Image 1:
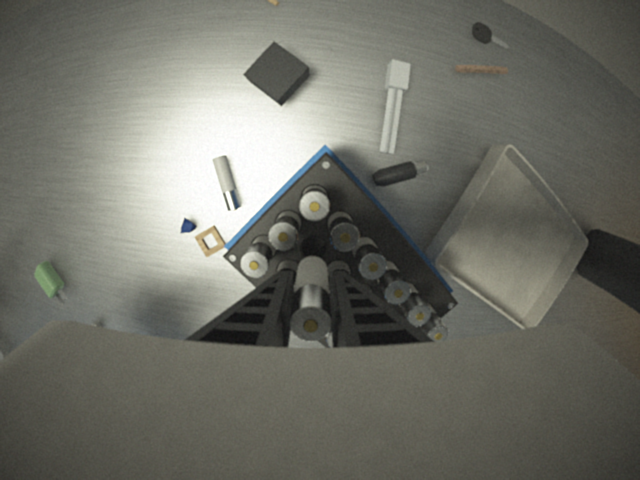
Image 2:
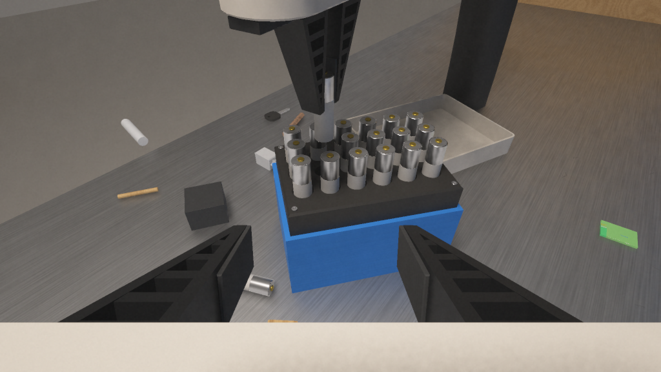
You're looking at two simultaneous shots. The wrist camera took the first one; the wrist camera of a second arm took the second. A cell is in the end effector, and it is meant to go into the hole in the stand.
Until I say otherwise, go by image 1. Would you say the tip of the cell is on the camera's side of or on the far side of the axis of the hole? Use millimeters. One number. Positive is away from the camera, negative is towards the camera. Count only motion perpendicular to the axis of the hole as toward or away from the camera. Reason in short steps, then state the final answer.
Image 1: tip at (312,269), hole at (314,248)
Image 2: tip at (324,137), hole at (323,169)
Let g be the gap along the axis, d the offset away from image 1's camera, and s the offset to the right in image 1
s ≈ -0.5 mm
In image 1 it looks 10.3 mm out along the axis: 0.3 g + 0.95 d = 10.3
In image 2 it looks 24.6 mm out along the axis: 0.78 g - 0.34 d + 0.52 s = 24.6
Solving: g = 32.2 mm, d = 0.7 mm
So: 0.7
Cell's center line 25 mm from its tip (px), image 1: (311,292)
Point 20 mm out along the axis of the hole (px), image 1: (313,260)
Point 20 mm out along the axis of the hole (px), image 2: (323,150)
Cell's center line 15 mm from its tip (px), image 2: (323,120)
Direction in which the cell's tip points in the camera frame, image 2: [-0.01, 0.75, 0.66]
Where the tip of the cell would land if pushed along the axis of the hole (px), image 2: (324,170)
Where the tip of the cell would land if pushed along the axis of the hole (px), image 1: (313,249)
